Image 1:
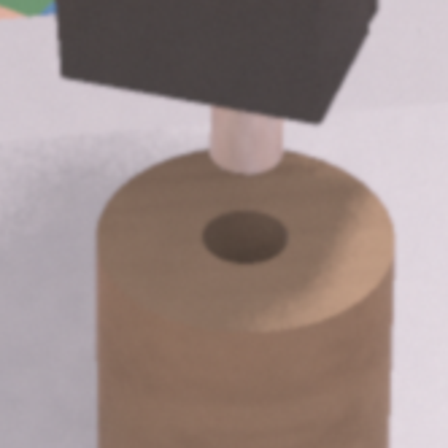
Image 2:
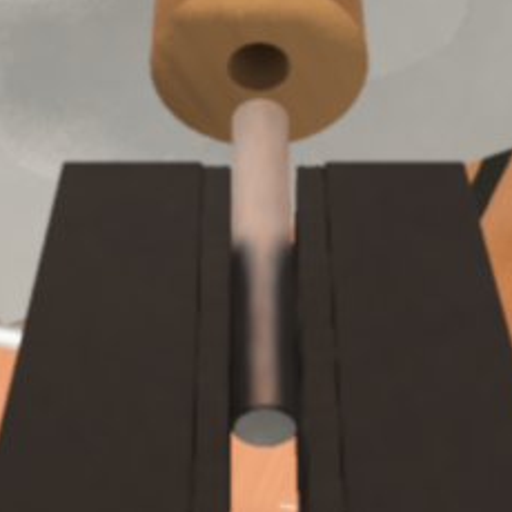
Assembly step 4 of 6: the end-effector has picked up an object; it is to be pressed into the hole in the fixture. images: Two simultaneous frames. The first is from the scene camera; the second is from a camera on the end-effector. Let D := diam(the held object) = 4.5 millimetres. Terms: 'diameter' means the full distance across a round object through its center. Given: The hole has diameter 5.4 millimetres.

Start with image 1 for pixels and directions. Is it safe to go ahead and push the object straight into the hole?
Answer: Yes. It's lined up and straight, so push it straight in.
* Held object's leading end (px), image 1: (245, 154)
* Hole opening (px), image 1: (245, 237)
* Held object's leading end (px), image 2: (260, 118)
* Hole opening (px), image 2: (258, 67)
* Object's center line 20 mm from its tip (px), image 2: (263, 301)
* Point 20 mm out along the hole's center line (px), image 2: (261, 238)
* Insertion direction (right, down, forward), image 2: [0.00, -0.65, 0.76]
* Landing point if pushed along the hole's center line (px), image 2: (259, 67)
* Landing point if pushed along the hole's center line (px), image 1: (245, 237)
